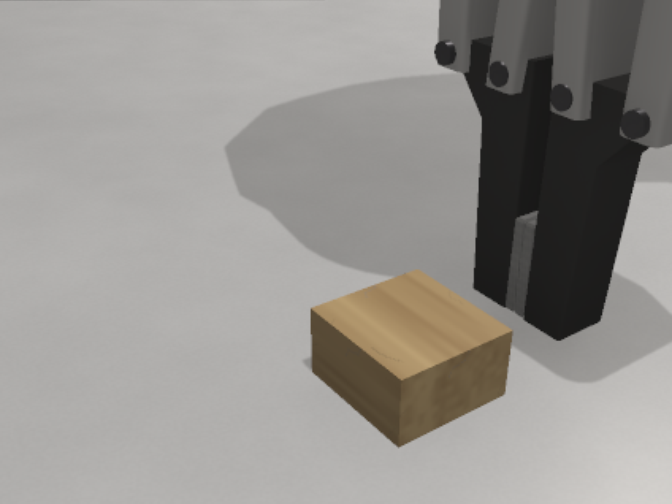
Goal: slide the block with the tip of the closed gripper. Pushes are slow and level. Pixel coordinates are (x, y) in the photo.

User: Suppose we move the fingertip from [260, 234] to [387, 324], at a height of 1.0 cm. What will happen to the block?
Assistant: It slides along with almost no turn.
